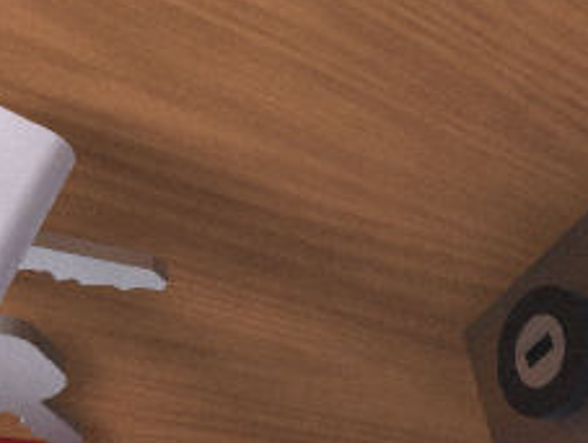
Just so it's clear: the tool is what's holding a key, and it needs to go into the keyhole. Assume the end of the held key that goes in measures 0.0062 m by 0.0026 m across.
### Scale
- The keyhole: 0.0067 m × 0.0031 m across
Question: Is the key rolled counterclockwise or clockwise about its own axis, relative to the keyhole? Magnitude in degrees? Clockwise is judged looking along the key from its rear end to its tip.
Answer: 4 deg clockwise

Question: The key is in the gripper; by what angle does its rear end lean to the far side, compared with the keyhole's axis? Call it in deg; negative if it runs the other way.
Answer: 0

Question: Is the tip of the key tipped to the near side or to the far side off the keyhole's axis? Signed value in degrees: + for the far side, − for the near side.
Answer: 0

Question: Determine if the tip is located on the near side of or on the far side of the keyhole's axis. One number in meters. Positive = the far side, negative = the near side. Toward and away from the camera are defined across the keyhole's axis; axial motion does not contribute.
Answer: 0.010
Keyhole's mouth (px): (539, 350)
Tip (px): (164, 279)
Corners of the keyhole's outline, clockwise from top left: (524, 353), (549, 331), (554, 347), (529, 369)
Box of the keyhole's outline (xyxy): [524, 331, 554, 369]
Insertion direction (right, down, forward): [0.75, 0.23, 0.62]
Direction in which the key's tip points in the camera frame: [0.74, 0.24, 0.63]
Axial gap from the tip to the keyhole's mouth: 0.060 m
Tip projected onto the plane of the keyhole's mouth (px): (502, 345)
